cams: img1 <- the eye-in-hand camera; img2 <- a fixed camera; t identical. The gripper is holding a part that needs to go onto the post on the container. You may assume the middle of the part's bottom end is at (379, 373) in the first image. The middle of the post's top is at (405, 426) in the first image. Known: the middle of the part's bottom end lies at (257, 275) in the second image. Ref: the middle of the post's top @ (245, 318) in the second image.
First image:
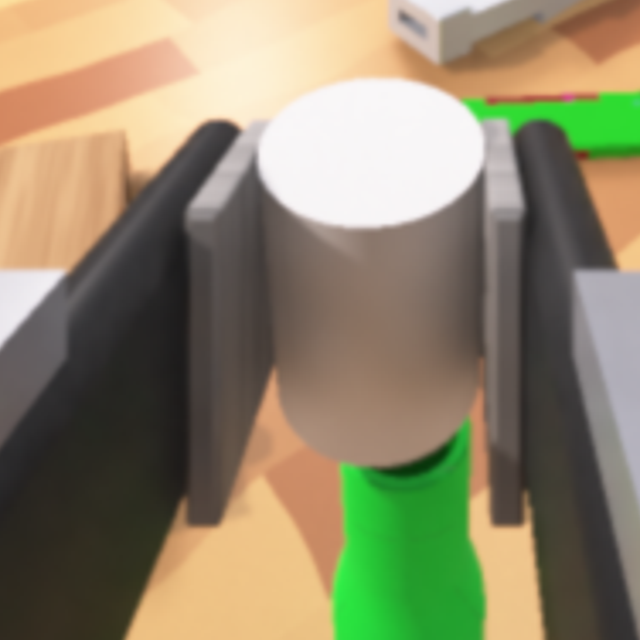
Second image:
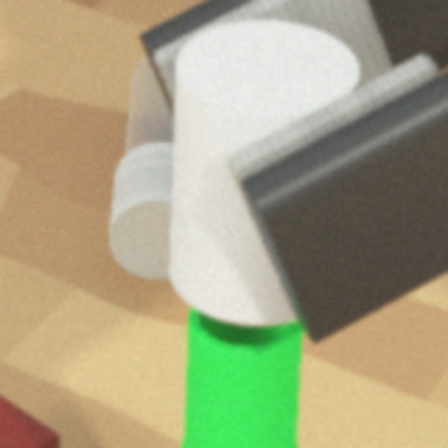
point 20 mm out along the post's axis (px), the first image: (400, 249)
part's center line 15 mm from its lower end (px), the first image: (374, 236)
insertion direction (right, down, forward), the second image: [-0.06, 0.87, 0.49]
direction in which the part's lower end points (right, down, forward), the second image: [-0.06, 0.87, 0.48]
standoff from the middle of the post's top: 6.5 mm
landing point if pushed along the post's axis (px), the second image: (255, 329)
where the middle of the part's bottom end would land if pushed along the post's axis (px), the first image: (381, 428)
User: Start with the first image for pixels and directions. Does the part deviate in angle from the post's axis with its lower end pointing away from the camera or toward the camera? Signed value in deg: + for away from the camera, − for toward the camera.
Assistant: 0.3
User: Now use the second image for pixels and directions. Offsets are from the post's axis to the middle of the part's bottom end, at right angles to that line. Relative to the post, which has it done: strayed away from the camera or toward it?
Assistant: toward
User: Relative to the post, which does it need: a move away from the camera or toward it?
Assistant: away
